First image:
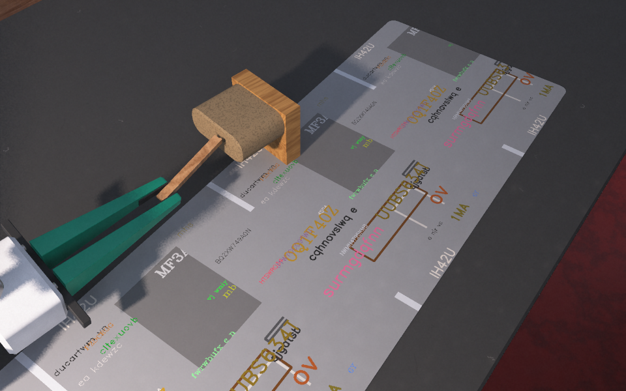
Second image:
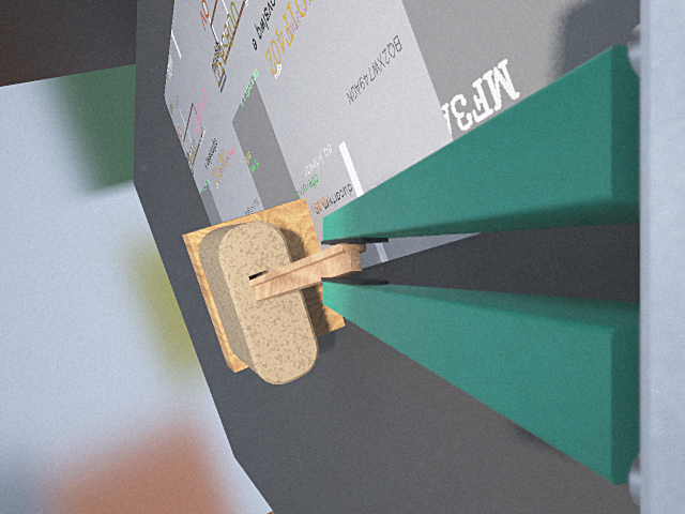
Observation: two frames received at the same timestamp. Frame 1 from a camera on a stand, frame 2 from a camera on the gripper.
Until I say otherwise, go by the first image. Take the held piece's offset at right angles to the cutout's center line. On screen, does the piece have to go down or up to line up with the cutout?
Down
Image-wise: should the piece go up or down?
Down
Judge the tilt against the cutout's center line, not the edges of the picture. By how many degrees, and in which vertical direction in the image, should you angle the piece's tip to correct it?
13.4° down
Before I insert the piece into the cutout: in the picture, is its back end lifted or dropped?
Dropped
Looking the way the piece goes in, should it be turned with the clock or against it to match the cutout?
Against it
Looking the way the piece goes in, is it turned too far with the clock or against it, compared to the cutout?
With it
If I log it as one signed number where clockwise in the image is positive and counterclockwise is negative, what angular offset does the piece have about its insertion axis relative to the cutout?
18.7°
